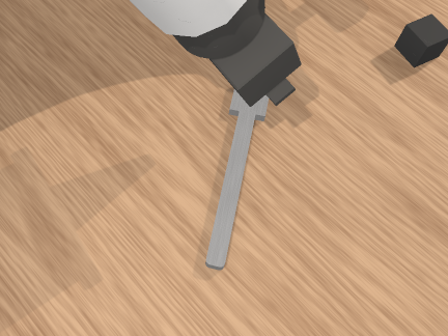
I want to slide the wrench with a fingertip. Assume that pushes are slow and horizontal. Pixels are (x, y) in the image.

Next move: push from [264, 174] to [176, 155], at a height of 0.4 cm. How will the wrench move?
It slides, and turns clockwise by about 45° (seen from above).
